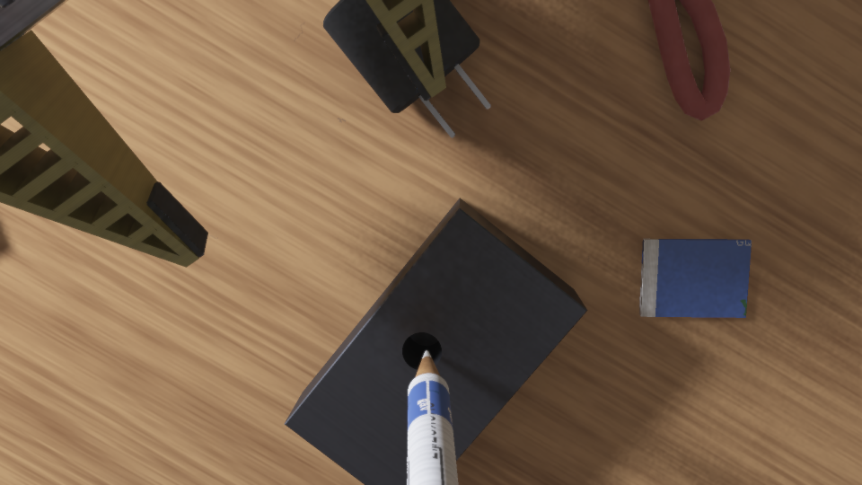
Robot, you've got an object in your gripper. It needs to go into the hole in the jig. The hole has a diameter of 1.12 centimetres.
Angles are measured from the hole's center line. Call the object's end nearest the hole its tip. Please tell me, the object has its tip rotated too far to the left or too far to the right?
Too far to the left.
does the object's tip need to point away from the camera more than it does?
yes
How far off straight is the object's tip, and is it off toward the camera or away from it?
6.7°, toward the camera
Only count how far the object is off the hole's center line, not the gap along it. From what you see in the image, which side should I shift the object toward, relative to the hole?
The left
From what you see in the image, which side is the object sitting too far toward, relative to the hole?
The right
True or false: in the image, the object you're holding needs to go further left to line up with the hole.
True
